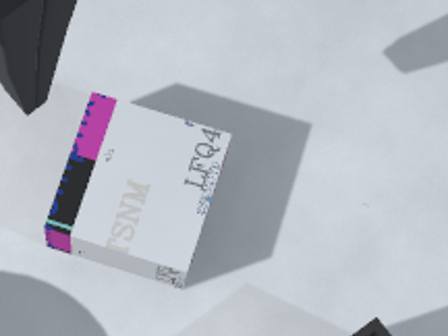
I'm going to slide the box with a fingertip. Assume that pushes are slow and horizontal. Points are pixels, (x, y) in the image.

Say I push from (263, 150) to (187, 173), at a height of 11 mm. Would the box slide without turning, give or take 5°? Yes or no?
No
